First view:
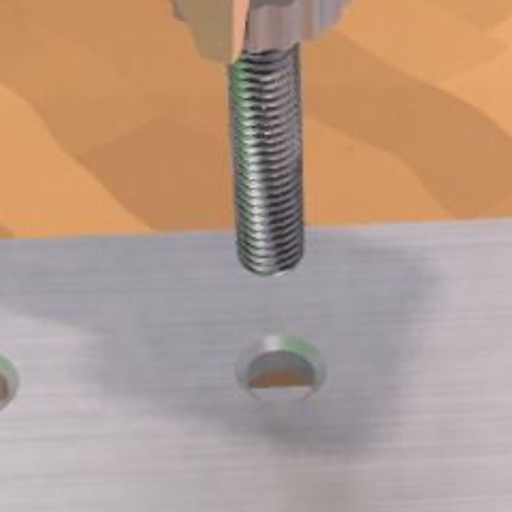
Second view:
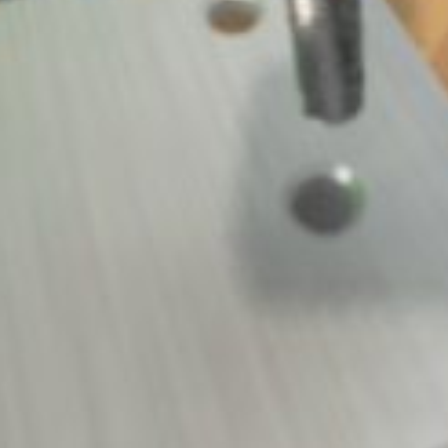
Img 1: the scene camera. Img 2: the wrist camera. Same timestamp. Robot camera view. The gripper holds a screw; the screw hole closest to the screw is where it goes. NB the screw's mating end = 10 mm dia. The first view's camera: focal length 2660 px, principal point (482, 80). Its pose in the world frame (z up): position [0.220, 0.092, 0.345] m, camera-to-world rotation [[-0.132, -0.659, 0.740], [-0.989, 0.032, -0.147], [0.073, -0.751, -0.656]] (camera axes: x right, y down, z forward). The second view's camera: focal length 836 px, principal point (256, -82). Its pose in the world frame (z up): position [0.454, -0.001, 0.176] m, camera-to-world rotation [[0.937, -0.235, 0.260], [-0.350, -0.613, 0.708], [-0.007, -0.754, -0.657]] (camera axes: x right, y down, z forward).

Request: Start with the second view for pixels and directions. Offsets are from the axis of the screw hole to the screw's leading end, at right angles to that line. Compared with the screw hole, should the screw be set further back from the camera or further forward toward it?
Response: Further forward

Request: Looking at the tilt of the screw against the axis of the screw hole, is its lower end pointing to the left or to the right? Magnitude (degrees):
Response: right, 6°

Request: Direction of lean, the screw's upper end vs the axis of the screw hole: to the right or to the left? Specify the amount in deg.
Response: left, 6°
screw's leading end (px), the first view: (270, 252)
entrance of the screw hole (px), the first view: (280, 368)
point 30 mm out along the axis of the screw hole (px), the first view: (285, 224)
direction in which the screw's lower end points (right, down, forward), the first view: [-0.03, 0.69, 0.72]
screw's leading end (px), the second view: (331, 101)
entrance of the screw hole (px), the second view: (323, 198)
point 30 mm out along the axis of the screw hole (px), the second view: (333, 85)
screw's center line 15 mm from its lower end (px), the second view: (326, 33)
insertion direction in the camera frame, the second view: [0.01, 0.75, 0.66]
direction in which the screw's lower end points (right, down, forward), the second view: [0.11, 0.76, 0.64]
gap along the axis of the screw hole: 23.5 mm
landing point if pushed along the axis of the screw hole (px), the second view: (324, 187)
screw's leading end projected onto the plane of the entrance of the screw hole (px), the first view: (267, 364)

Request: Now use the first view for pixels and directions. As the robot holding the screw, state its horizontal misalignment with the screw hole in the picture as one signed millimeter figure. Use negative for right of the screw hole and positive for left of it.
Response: +2.0 mm

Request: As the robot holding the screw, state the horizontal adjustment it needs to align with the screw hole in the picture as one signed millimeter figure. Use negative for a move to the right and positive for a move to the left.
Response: -2.0 mm
